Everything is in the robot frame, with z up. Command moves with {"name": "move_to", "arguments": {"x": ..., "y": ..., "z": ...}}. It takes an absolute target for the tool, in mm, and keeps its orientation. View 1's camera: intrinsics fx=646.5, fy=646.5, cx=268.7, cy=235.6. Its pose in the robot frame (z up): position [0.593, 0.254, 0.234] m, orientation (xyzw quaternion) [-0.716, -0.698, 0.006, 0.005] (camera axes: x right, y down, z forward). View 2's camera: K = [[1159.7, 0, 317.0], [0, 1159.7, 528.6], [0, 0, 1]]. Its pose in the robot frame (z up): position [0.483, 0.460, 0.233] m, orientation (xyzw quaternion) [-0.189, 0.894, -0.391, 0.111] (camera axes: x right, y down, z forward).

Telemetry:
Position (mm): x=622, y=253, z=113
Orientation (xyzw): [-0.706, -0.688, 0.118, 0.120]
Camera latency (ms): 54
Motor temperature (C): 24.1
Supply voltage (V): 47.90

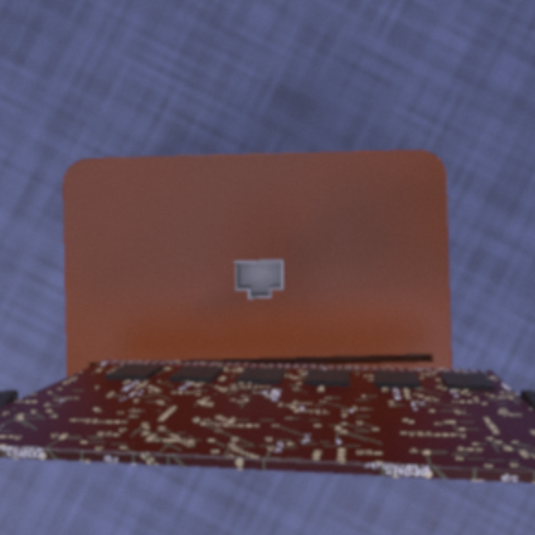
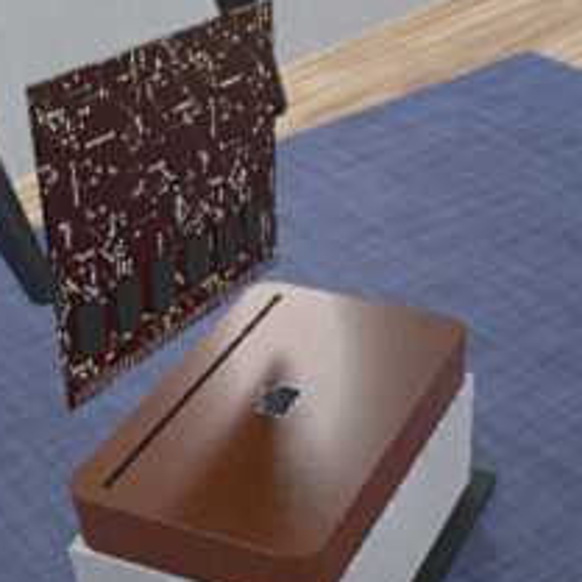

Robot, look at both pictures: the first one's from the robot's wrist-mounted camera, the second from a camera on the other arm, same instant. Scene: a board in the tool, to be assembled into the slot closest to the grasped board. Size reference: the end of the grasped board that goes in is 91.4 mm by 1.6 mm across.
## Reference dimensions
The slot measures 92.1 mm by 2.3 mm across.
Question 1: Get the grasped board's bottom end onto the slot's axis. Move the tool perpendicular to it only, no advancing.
{"name": "move_to", "arguments": {"x": 624, "y": 246, "z": 113}}
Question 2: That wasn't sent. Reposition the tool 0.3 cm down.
{"name": "move_to", "arguments": {"x": 622, "y": 253, "z": 110}}
